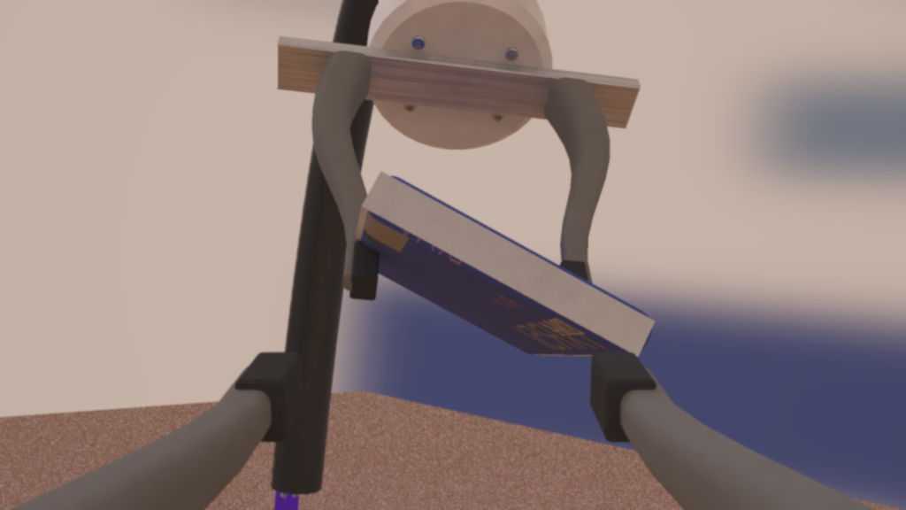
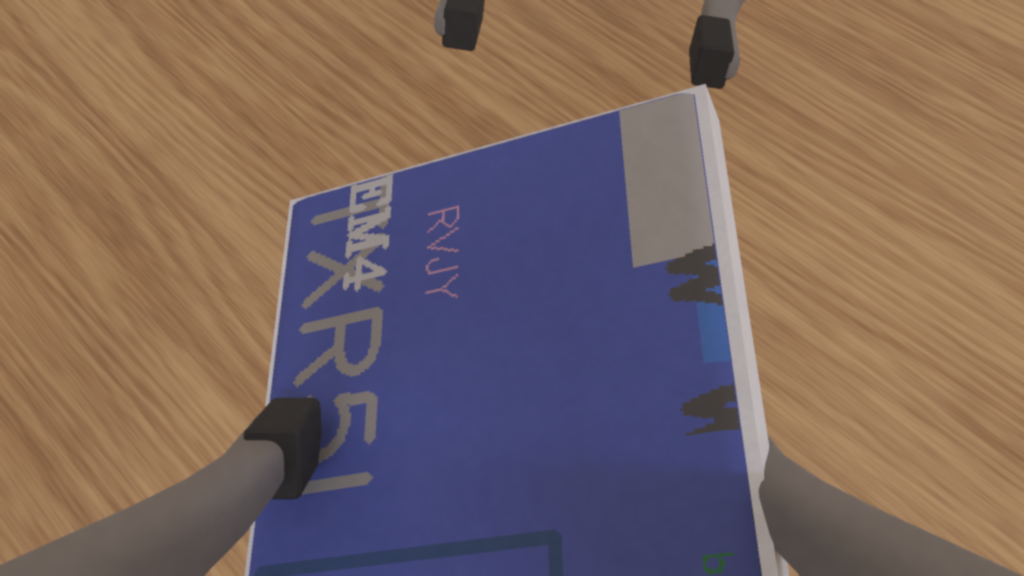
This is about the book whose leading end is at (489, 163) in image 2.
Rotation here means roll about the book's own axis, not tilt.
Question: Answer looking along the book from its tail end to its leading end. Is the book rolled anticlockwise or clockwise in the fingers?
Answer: anticlockwise
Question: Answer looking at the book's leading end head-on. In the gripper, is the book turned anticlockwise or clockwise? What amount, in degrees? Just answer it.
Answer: clockwise, 23.3°
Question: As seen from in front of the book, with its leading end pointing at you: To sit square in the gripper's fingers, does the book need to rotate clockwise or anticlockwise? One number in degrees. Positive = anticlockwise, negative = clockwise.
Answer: 23.3
